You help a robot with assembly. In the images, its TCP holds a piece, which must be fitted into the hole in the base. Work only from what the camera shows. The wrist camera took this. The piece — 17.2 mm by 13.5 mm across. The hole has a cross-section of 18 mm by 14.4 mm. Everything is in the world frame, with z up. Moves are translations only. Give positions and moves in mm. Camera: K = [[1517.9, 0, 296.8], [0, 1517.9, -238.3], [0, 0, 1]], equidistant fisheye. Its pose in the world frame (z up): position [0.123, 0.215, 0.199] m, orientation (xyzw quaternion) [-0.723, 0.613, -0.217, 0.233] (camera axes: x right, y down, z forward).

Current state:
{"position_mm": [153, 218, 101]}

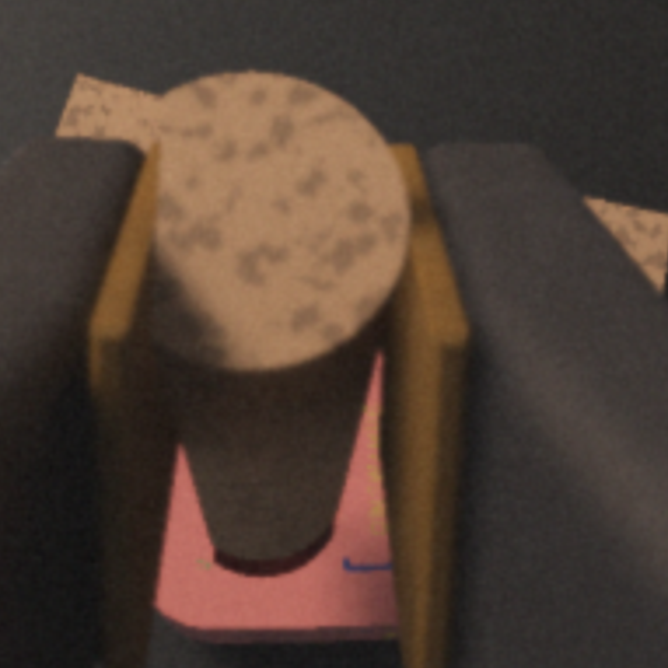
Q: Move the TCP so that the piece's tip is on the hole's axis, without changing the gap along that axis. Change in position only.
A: [0, 0, 0]

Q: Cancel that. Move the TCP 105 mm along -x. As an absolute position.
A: [48, 218, 101]
